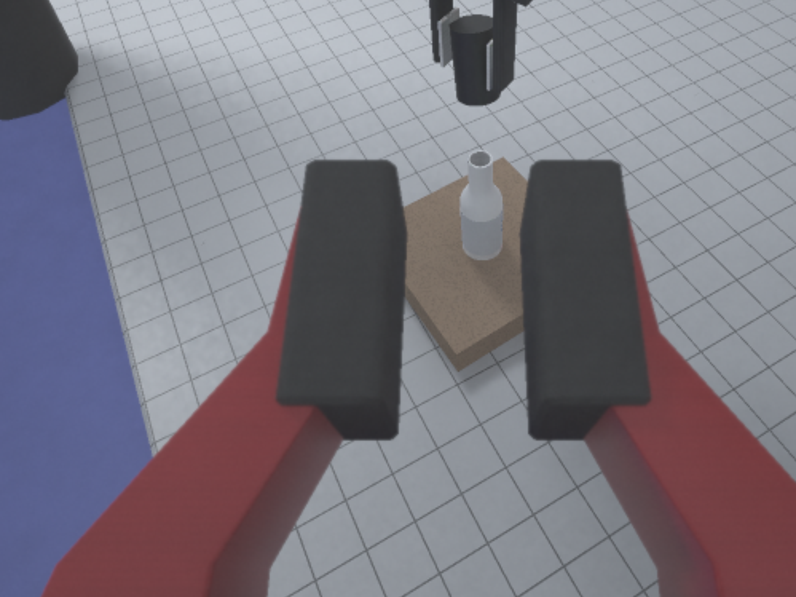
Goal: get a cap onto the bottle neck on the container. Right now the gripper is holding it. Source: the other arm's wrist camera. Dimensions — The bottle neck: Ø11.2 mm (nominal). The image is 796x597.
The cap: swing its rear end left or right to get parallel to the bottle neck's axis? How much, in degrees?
3° right
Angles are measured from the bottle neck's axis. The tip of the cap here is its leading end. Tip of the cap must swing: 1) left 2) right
1
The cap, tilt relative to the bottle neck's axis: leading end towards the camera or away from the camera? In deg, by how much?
12° towards
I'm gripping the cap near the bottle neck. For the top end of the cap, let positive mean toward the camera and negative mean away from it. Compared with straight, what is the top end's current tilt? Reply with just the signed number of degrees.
-12
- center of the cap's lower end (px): [478, 95]
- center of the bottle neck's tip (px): [480, 158]
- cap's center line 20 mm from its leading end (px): [474, 50]
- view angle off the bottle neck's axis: 44°
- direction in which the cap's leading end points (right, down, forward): [0.08, 0.83, 0.55]
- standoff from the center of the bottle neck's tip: 37 mm
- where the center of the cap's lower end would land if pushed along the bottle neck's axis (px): [480, 159]
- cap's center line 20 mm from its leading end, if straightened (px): [477, 56]
